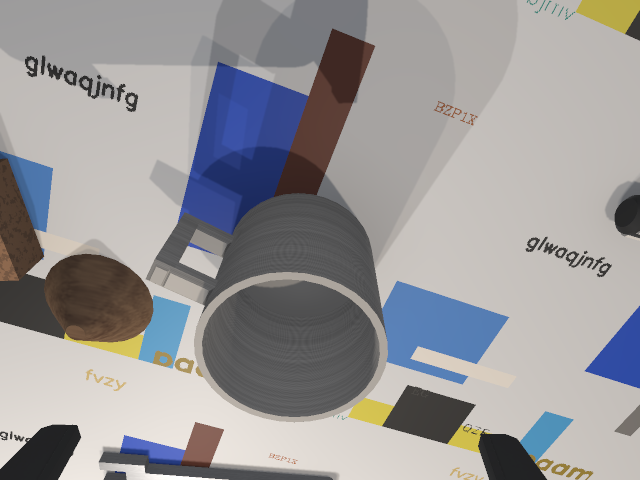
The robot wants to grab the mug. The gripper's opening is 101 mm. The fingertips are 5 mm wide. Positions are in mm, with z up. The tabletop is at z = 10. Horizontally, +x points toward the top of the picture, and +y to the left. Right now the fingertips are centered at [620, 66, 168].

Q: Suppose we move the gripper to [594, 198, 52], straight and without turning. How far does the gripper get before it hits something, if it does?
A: About 117 mm

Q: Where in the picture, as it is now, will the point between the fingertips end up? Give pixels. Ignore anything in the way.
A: [37, 273]

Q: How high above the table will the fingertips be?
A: 42 mm
